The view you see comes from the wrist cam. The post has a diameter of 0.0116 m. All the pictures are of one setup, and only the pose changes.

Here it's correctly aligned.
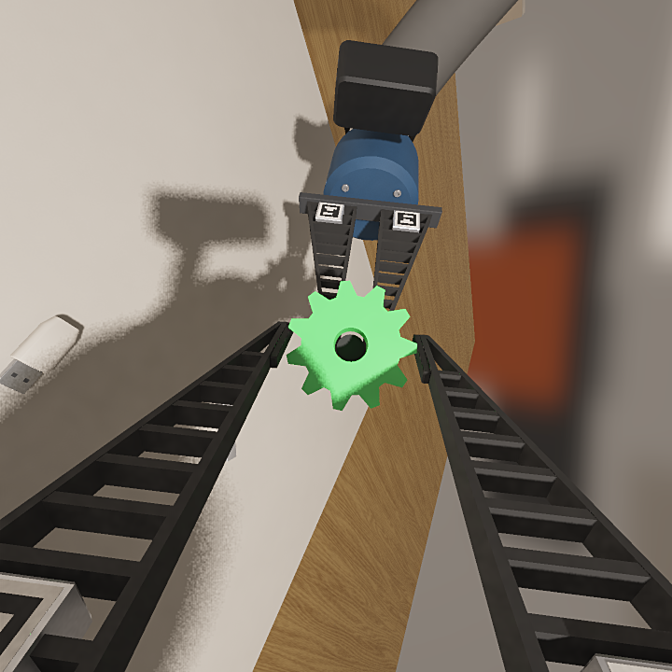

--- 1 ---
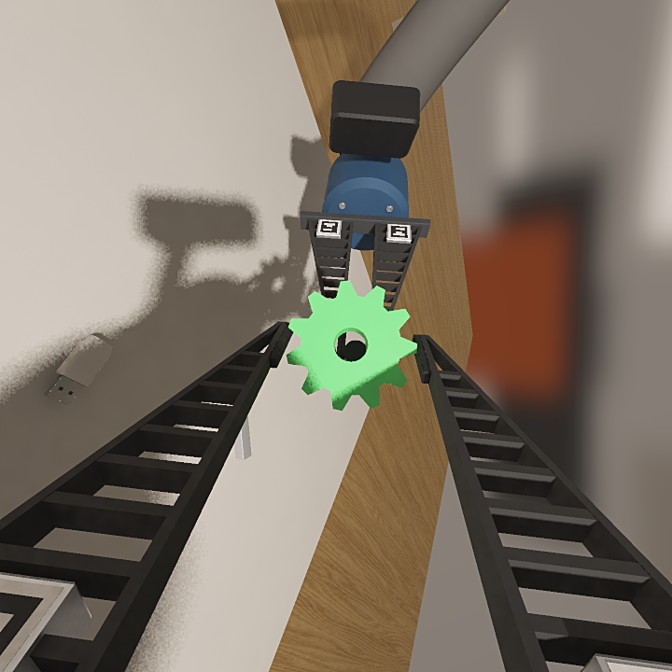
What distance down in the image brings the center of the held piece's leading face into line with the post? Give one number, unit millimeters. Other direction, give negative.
0.1
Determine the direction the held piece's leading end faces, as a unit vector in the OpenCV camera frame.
[0.04, 0.11, 0.99]

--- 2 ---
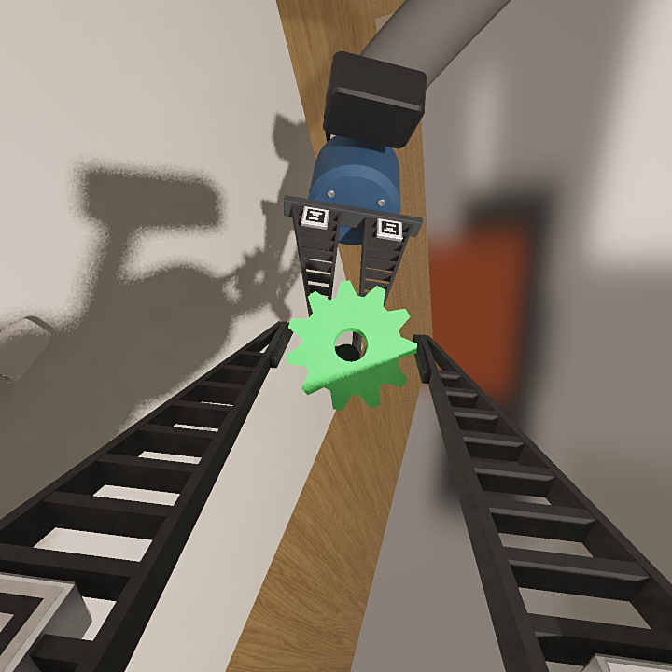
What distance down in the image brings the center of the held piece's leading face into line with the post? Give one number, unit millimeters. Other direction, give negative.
3.6
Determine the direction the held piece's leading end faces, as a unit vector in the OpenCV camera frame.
[0.04, 0.11, 0.99]

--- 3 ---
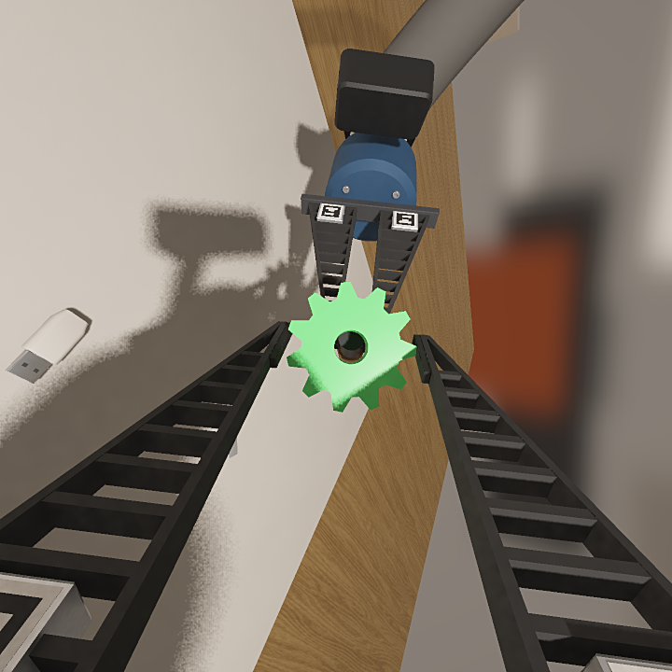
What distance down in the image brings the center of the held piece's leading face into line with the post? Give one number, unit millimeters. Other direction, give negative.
-5.3
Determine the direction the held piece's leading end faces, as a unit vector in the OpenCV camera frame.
[0.00, 0.03, 1.00]

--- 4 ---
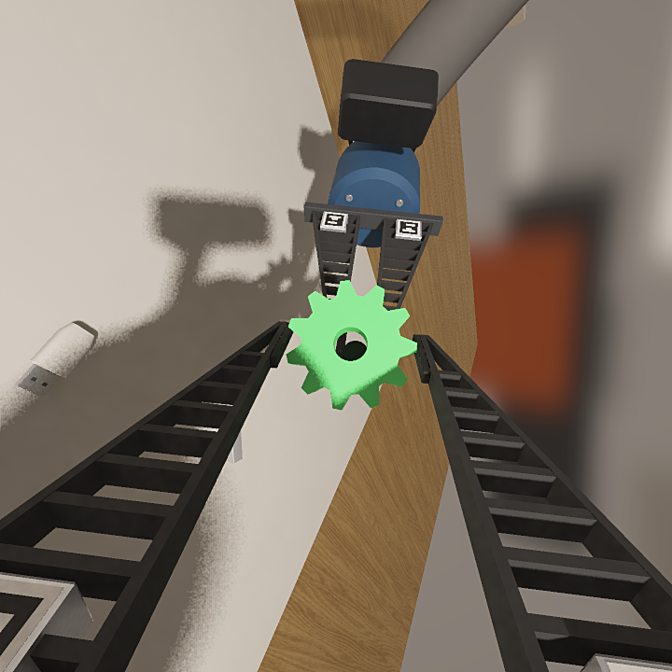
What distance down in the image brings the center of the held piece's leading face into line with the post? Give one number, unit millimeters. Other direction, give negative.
1.8
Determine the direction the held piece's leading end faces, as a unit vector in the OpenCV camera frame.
[0.05, 0.14, 0.99]
